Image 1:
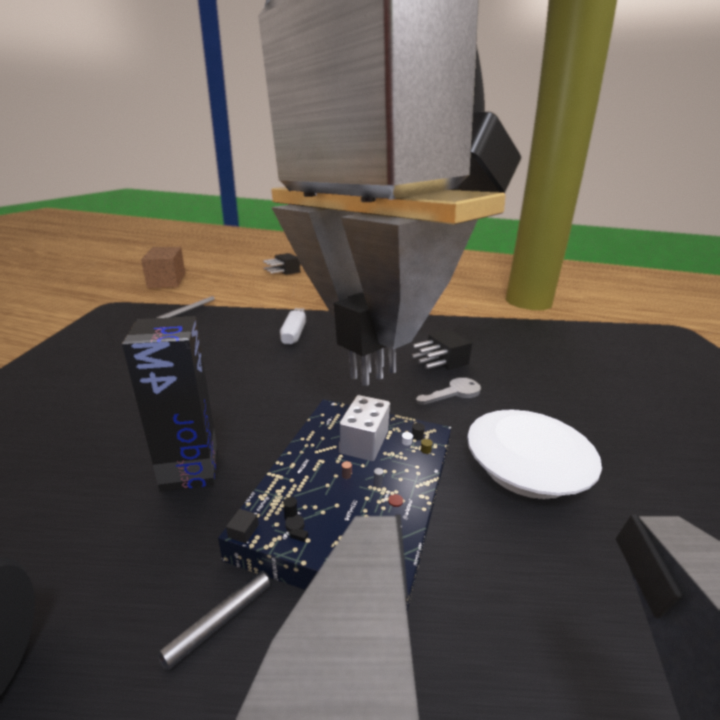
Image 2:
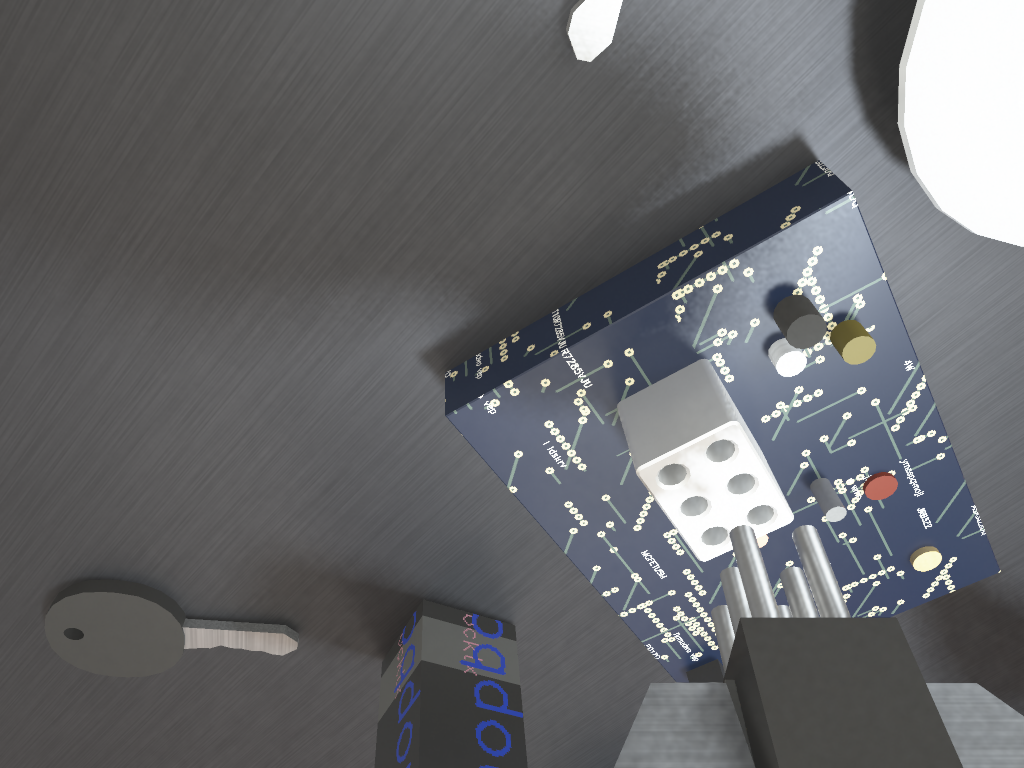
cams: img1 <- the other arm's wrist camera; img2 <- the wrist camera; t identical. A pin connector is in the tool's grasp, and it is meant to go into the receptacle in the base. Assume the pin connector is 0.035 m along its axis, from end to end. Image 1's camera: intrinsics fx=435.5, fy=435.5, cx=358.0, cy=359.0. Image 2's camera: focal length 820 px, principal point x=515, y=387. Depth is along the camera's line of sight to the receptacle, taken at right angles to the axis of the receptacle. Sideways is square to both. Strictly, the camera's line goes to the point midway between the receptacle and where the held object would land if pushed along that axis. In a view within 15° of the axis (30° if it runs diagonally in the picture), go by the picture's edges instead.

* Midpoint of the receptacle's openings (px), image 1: x=365, y=411
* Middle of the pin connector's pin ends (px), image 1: x=373, y=374
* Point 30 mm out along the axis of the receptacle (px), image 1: x=368, y=354
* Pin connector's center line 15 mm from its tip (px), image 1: x=372, y=343
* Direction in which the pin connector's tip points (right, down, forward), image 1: [0.05, 0.89, 0.45]
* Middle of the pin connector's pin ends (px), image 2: x=761, y=574
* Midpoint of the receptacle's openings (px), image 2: x=718, y=497
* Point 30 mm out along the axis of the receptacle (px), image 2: x=784, y=661
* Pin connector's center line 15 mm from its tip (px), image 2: x=791, y=674
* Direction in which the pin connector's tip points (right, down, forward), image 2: [0.00, -0.61, 0.79]
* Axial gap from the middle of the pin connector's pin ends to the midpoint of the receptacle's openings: 18.9 mm
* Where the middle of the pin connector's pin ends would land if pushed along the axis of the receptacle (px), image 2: x=722, y=480
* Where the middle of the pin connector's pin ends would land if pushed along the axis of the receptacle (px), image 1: x=371, y=409
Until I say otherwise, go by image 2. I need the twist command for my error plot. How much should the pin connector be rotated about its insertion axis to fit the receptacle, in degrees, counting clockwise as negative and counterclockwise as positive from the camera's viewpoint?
32°
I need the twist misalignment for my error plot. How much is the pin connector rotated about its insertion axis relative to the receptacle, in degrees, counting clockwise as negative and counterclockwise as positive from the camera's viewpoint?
-32°
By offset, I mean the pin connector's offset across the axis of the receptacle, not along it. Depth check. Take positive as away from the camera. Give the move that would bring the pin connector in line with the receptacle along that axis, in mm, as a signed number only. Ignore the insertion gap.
+3.1
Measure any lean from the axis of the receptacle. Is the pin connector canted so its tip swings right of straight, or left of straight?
Right
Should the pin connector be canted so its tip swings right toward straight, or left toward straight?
Left
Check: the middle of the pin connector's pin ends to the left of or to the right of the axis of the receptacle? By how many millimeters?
1.5 mm right
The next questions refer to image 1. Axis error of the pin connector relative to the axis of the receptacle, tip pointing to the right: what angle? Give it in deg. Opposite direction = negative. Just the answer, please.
5
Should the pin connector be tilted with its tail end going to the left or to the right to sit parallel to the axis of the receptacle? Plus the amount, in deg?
5° right
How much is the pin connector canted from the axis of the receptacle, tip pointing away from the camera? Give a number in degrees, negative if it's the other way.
-1
